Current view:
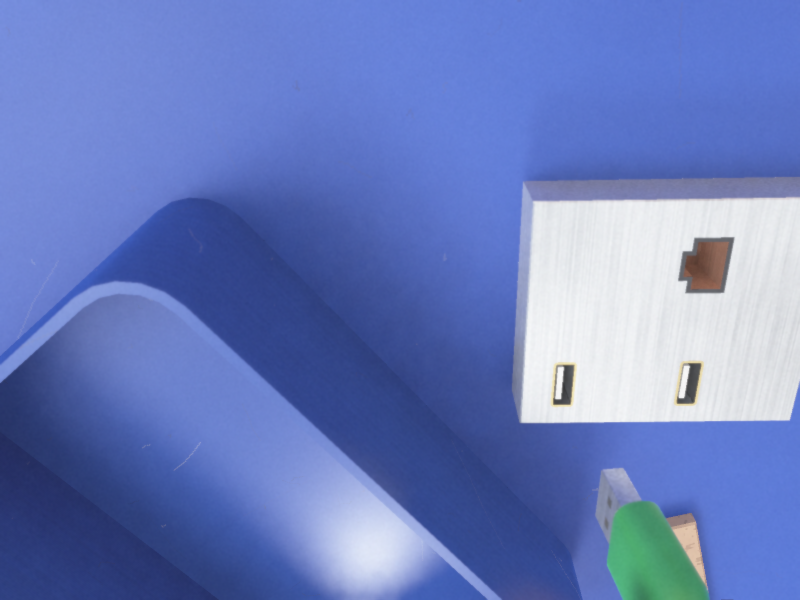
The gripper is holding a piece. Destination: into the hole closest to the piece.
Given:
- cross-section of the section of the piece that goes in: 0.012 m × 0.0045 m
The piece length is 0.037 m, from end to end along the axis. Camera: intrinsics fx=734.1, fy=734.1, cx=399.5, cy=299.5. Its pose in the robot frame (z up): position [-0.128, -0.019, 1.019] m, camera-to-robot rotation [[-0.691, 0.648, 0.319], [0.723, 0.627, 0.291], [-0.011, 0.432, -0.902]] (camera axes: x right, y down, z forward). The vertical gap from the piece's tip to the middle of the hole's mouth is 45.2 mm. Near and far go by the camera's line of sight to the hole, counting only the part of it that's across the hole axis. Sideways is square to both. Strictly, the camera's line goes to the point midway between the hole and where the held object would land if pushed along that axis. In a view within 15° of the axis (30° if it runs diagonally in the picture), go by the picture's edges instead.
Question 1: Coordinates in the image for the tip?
x=608, y=491
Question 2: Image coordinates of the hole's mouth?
x=563, y=384
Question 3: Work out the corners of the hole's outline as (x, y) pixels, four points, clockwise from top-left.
x=555, y=364, x=574, y=364, x=570, y=404, x=552, y=405
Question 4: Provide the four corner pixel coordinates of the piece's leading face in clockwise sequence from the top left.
x=600, y=468, x=623, y=467, x=616, y=513, x=594, y=515
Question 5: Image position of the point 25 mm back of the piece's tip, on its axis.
x=661, y=592
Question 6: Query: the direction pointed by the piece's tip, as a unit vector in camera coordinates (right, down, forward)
[-0.10, -0.45, 0.89]
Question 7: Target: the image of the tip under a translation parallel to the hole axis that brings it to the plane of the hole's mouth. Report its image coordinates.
x=565, y=373
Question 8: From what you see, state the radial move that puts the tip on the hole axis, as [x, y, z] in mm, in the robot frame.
[2.6, 2.4, 0.0]
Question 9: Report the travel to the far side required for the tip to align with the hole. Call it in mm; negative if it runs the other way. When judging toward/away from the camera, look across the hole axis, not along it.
3.3
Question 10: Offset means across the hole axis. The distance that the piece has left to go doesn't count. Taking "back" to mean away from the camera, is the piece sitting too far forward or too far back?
too far forward
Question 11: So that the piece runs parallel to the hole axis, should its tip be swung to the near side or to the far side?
far side
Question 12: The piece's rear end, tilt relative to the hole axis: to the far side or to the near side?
far side
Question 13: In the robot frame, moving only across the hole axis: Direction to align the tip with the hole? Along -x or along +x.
+x
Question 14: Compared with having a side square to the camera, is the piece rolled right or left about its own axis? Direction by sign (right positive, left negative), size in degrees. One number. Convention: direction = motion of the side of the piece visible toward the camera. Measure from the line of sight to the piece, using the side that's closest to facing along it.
27
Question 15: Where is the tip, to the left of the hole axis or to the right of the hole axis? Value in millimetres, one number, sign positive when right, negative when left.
1.4
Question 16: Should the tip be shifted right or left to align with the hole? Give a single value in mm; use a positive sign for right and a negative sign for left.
-1.4
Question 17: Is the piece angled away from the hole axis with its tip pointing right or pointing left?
left
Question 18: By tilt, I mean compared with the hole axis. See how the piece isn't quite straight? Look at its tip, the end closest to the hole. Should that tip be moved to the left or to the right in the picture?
Right
